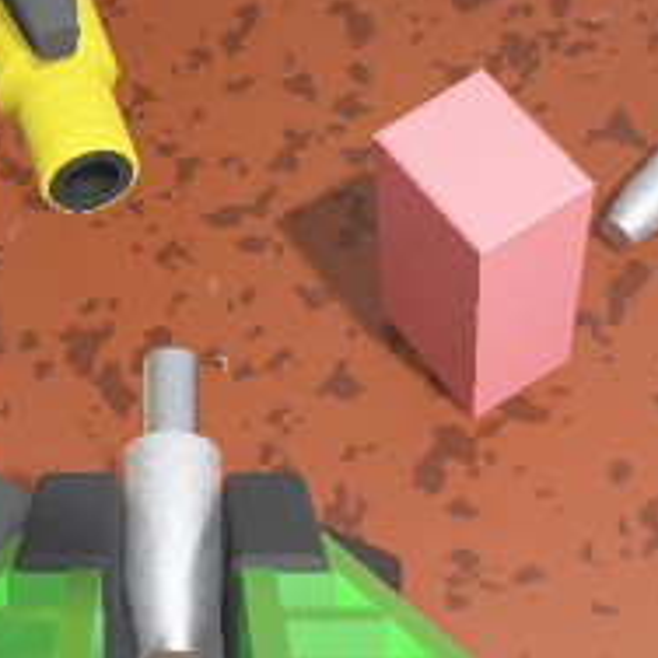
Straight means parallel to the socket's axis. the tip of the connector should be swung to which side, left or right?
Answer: left
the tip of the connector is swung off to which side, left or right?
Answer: right
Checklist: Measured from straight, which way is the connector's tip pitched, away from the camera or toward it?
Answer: The tip is pitched 4° away from the camera.
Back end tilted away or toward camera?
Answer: toward
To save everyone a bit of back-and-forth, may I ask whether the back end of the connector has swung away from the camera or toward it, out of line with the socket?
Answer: Toward
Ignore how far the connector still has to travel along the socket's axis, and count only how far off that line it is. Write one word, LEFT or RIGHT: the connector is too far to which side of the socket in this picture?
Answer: RIGHT
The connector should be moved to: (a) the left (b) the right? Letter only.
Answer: a
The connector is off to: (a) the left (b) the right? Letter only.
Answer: b
